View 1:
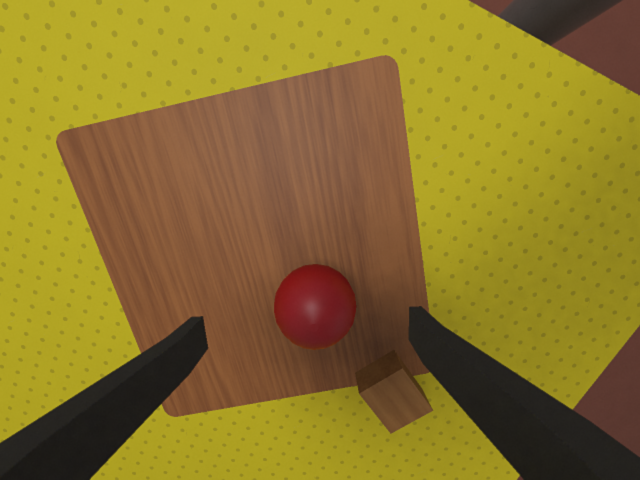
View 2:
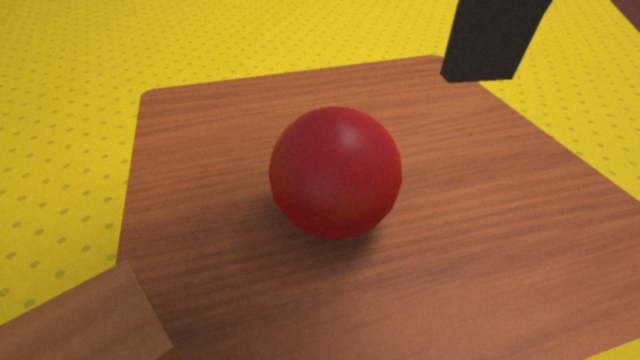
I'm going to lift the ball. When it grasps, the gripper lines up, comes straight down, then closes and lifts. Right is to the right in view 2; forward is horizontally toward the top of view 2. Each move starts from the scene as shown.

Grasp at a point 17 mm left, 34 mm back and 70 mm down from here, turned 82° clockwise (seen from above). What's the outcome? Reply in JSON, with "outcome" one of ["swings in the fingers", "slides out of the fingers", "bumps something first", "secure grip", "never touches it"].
{"outcome": "slides out of the fingers"}

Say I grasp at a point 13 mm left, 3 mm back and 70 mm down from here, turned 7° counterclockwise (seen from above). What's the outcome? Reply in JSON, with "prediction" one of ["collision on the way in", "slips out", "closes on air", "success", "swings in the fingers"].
{"prediction": "success"}

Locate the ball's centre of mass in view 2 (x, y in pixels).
(335, 173)
